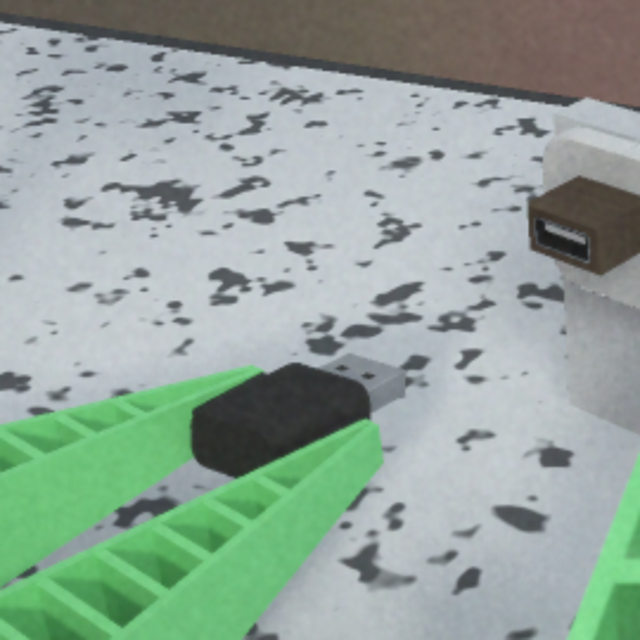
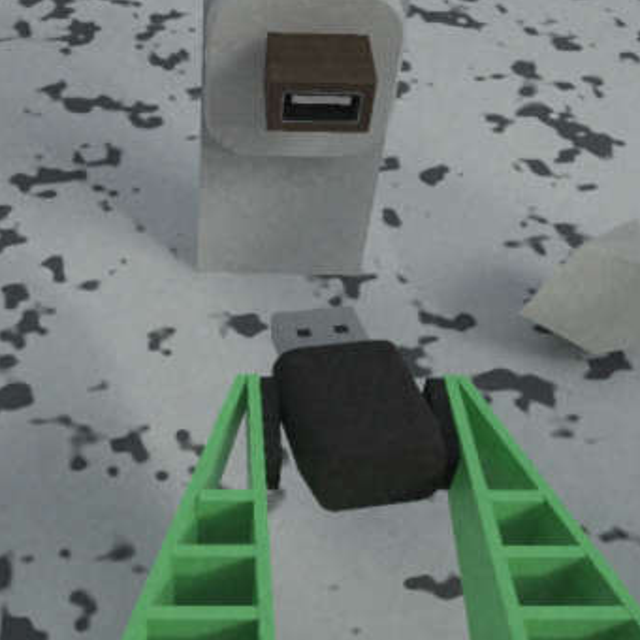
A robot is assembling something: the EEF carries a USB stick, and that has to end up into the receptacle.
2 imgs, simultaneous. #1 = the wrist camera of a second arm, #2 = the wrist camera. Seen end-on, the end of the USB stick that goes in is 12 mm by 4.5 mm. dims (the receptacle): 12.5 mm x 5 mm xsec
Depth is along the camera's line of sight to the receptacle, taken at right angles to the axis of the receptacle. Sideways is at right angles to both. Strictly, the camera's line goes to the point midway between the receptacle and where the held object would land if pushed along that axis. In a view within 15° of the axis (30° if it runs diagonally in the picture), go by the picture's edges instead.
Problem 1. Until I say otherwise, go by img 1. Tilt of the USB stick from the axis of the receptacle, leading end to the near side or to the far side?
far side

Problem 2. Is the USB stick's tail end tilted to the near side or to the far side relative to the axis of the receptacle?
near side

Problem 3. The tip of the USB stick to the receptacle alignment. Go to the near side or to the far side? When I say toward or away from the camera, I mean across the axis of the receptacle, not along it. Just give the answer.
near side

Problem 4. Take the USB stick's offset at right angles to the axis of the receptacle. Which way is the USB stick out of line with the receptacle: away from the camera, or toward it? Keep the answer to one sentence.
It is out of line away from the camera.

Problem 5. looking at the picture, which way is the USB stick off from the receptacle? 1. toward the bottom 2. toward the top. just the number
1

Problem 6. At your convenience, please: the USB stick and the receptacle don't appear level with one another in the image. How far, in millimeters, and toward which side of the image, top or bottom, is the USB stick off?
Toward the bottom, 4.6 mm

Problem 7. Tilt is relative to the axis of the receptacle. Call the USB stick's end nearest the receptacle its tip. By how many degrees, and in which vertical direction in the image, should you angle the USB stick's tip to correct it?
1.7° up

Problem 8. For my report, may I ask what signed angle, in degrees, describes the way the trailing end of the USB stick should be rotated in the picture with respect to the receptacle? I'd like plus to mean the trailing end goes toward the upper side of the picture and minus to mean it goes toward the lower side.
-1.7°
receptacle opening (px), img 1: (562, 239)
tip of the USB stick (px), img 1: (377, 373)
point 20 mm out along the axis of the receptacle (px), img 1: (483, 282)
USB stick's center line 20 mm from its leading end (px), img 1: (294, 416)
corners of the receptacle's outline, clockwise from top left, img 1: (535, 218), (587, 236), (588, 261), (537, 242)
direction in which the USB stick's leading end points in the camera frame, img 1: [0.47, -0.24, 0.85]
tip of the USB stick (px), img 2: (311, 321)
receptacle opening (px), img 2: (321, 107)
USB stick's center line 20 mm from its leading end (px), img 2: (349, 408)
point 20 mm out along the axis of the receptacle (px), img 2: (331, 181)
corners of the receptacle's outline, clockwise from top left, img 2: (284, 92), (361, 94), (357, 121), (282, 120)
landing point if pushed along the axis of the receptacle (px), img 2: (294, 151)
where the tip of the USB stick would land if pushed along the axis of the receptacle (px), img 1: (549, 275)
